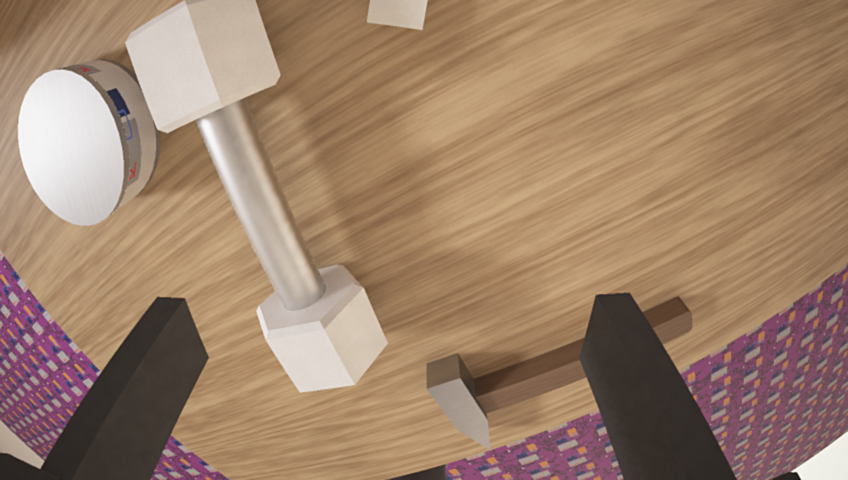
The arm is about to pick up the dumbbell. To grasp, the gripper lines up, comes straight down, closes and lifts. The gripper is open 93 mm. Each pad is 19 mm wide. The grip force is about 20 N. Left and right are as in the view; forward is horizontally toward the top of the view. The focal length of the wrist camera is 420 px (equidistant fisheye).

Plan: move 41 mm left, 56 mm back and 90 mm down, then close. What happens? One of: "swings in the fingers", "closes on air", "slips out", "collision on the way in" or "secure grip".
slips out

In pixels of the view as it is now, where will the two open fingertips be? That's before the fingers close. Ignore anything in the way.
[233, 294] and [416, 295]
